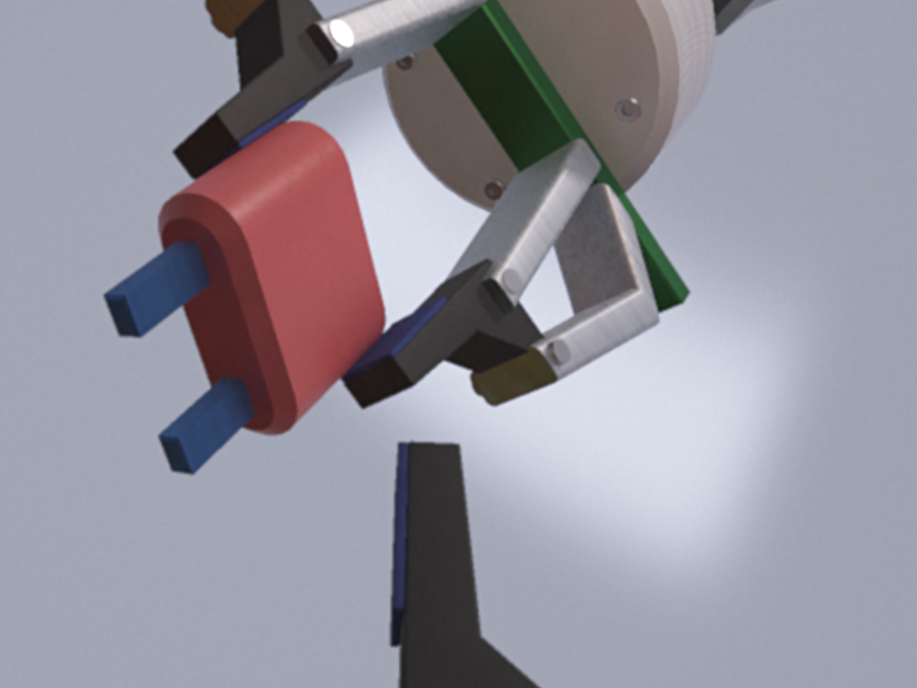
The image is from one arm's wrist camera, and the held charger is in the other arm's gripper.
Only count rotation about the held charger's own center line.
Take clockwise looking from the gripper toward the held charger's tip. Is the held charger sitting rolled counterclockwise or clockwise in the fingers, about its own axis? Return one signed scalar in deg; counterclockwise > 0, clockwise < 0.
26
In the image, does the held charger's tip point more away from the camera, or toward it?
Toward
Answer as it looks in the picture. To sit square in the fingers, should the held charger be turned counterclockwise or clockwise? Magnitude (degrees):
Counterclockwise, 26 degrees
